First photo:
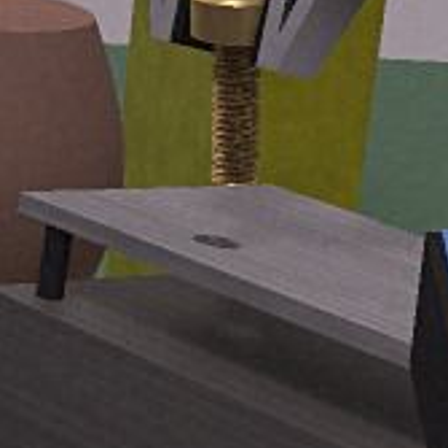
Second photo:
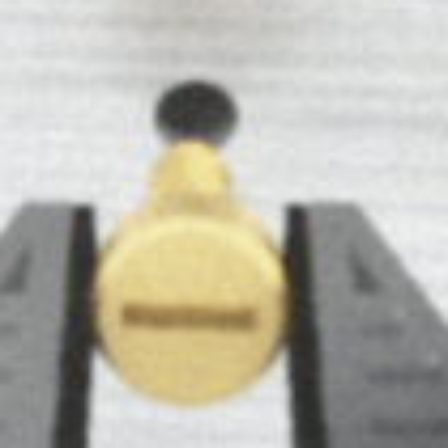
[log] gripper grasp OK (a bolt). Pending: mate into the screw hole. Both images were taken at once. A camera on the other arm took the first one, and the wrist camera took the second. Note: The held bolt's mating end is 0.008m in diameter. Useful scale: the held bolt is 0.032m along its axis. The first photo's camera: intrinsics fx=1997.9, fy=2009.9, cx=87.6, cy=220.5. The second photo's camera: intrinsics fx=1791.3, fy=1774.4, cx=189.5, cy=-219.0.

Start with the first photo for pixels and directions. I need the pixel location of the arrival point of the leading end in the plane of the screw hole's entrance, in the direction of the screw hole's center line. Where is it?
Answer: (223, 242)
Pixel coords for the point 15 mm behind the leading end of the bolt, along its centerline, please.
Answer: (236, 92)
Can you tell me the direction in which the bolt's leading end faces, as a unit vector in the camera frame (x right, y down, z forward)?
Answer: [0.01, 0.93, 0.37]
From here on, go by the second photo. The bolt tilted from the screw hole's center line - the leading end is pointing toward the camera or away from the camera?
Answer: Away
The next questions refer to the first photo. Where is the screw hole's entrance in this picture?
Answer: (217, 242)
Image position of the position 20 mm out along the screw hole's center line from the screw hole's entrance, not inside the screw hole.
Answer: (238, 123)
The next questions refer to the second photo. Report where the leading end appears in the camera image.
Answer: (189, 182)
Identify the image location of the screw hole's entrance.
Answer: (195, 118)
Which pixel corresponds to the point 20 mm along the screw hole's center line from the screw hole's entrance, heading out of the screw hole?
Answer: (196, 230)
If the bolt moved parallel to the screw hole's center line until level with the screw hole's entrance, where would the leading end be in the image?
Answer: (189, 124)
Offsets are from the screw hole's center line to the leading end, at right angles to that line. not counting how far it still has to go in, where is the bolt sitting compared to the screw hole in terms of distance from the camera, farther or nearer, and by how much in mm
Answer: farther, 0.7 mm
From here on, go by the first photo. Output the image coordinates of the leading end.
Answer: (234, 179)
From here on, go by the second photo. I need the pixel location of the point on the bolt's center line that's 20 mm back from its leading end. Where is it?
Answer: (189, 259)
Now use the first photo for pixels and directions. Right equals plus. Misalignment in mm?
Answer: 1.0 mm
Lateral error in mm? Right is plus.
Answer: 1.0 mm
